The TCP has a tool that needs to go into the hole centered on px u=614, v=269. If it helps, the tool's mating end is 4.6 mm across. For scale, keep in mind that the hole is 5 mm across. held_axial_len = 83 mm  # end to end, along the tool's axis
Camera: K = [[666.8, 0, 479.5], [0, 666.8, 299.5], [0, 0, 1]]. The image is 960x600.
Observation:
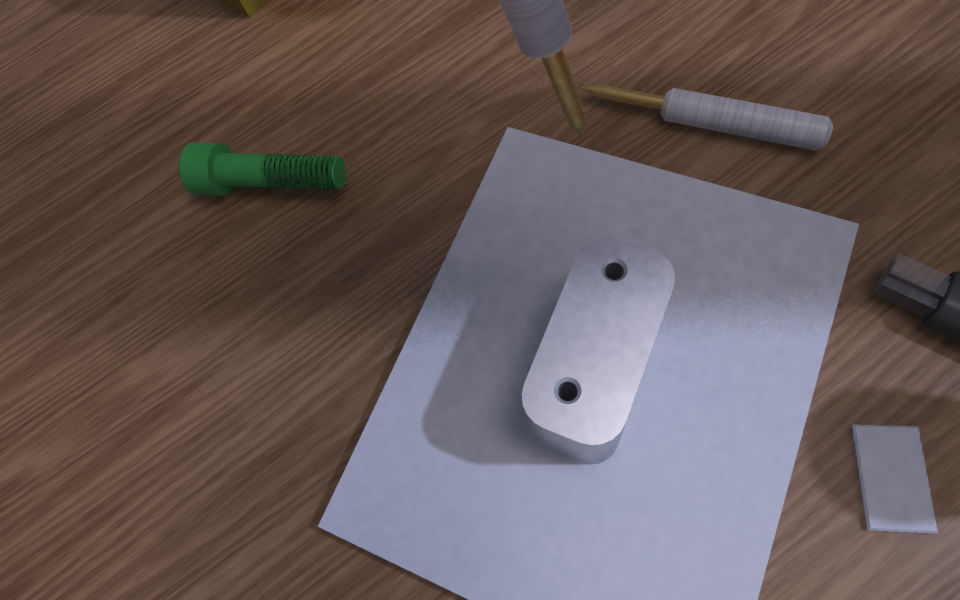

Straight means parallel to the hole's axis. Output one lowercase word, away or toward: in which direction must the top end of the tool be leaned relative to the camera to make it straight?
toward
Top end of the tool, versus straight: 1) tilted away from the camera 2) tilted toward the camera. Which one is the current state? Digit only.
1
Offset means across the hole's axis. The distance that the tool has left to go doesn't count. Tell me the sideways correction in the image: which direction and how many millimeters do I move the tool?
Right, 9.6 mm
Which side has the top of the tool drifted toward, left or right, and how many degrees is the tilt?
Left, 15°
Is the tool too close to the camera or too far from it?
Too far
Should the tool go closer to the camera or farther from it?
Closer
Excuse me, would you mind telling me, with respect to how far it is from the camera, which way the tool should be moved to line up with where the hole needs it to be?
Nearer the camera
